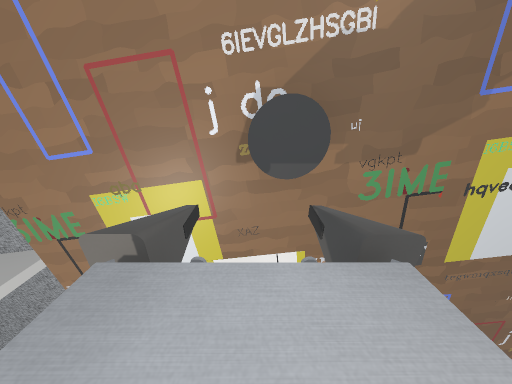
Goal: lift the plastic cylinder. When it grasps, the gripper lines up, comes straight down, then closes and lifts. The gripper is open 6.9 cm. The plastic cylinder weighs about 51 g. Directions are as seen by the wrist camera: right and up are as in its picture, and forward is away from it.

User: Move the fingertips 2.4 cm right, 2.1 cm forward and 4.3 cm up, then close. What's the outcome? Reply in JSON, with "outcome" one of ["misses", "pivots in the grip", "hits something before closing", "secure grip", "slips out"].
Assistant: {"outcome": "secure grip"}
